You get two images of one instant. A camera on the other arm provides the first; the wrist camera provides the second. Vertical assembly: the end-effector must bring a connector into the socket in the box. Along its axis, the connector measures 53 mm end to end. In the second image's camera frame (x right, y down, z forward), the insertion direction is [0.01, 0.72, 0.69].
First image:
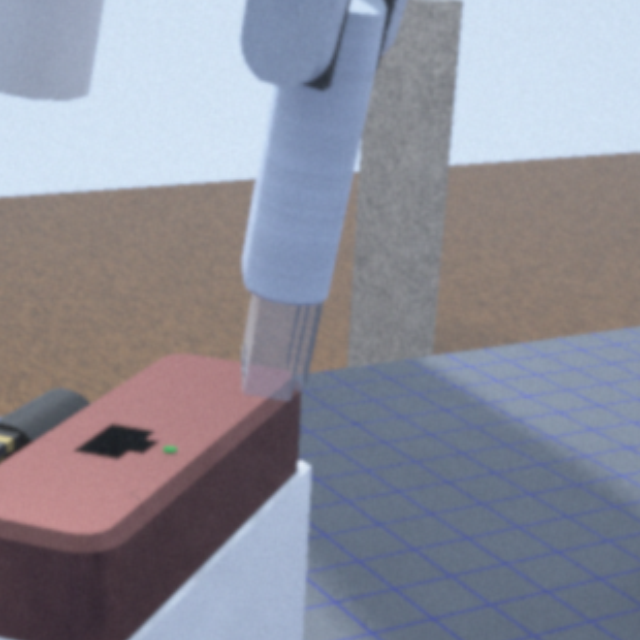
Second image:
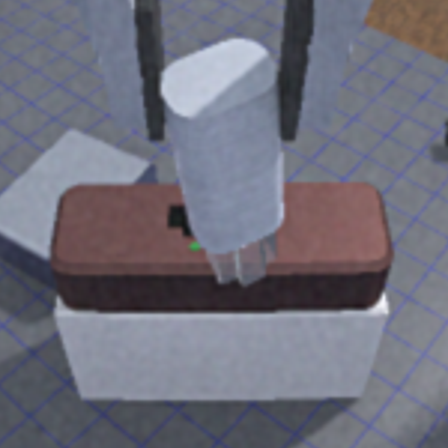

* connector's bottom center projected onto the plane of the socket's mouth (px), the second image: [241, 287]
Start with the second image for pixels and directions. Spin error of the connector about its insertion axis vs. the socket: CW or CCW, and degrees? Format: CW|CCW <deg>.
CCW 24.6
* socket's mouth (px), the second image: [195, 216]
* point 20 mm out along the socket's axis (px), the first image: [113, 303]
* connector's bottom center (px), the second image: [241, 258]
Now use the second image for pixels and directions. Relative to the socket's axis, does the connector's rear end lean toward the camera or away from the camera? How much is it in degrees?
toward, 10.4°
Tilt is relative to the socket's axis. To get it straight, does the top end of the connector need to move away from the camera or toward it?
Away
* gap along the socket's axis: 9.3 mm
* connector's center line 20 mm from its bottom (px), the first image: [290, 246]
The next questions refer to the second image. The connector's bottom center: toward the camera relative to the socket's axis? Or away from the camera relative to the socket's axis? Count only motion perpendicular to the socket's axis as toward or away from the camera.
toward
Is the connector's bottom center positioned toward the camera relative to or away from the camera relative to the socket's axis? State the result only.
toward
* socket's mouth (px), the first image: [115, 441]
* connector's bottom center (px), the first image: [265, 378]
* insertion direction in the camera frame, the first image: [-0.04, 0.90, 0.44]
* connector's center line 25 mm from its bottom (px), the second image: [232, 188]
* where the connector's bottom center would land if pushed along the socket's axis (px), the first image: [262, 441]
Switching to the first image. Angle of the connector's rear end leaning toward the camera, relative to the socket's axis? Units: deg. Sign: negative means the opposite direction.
8.6
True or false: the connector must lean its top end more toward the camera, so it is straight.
False
